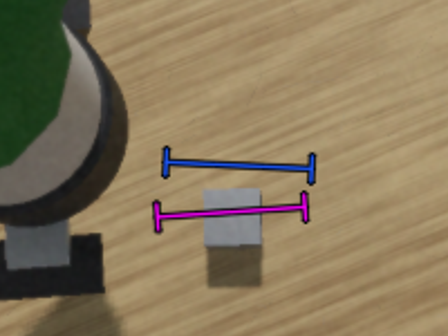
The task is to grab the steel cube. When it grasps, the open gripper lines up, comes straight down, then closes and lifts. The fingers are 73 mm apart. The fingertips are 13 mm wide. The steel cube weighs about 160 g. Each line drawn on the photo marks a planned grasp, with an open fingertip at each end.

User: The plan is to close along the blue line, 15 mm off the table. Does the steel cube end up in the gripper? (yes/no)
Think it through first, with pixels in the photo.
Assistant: Open fingertips: [166, 162] and [311, 168]
Way in: clear.
Between the pads: nothing. They close 6 mm to the side of it.
Answer: no
